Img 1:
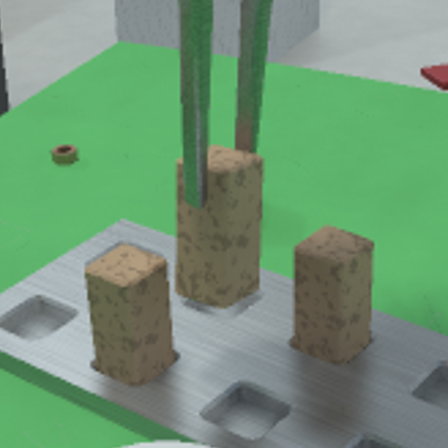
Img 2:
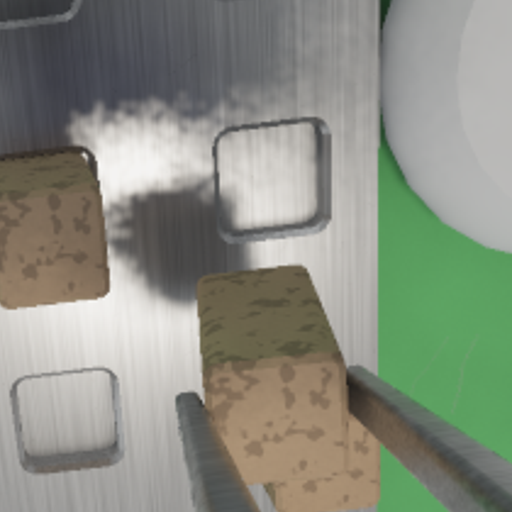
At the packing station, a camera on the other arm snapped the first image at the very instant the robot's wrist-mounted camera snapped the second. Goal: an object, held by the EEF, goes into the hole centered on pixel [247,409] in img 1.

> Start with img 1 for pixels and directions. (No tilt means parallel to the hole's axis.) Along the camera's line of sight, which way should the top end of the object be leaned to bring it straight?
Toward the camera

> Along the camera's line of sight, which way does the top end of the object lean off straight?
Away from the camera

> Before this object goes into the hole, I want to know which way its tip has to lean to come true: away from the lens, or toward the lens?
Away from the lens

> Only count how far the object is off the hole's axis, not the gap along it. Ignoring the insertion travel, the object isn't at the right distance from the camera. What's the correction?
Bring it closer to the camera.

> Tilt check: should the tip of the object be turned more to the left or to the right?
right

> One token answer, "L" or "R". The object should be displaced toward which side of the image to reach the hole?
R

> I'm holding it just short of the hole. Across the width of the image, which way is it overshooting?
To the left.

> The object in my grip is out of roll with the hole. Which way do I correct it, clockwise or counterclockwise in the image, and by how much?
Clockwise, by 2.6°.

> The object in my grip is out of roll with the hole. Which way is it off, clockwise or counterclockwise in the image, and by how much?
Counterclockwise, by 2.6°.

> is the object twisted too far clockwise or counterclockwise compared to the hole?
counterclockwise
